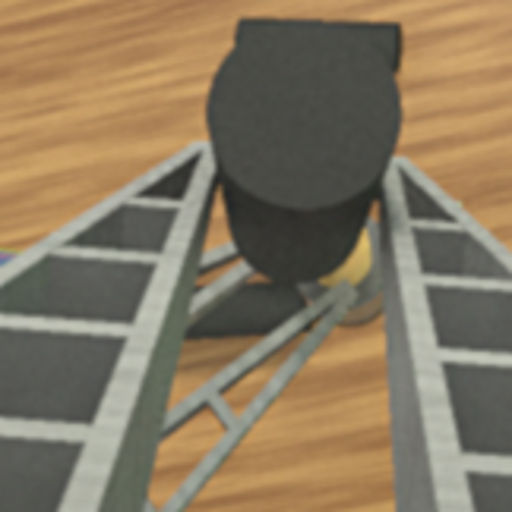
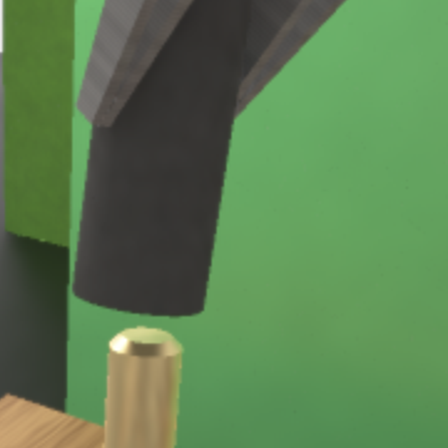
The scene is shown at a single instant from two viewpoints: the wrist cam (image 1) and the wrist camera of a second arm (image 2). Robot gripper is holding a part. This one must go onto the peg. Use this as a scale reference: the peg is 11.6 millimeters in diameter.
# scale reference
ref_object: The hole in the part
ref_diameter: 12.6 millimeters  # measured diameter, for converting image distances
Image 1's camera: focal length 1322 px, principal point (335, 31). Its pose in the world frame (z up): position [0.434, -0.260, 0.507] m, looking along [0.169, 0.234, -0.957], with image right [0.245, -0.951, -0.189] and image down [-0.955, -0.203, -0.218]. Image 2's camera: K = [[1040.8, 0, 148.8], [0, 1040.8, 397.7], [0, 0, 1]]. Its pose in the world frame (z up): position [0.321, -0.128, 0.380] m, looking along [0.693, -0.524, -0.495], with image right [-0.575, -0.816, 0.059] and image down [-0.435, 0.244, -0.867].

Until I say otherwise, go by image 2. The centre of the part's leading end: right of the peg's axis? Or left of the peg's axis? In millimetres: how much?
left, 1.7 mm
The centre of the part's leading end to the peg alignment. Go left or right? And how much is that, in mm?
right, 1.7 mm
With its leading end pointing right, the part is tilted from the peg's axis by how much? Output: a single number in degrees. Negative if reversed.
-4
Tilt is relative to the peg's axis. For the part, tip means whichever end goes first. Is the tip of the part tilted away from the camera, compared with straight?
No
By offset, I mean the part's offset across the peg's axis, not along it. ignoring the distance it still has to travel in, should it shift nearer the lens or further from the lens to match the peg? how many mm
further from the lens, 3.5 mm
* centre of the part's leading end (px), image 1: (295, 216)
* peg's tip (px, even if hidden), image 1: (324, 218)
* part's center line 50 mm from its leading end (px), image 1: (302, 141)
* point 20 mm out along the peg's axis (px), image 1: (314, 192)
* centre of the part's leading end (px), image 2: (137, 300)
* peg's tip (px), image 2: (146, 335)
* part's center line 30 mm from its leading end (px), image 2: (166, 98)
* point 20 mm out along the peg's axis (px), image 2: (155, 209)
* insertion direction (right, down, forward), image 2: [-0.07, 0.93, 0.35]
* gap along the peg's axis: 6.5 mm
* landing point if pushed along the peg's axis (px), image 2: (135, 341)
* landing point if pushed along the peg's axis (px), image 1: (299, 223)
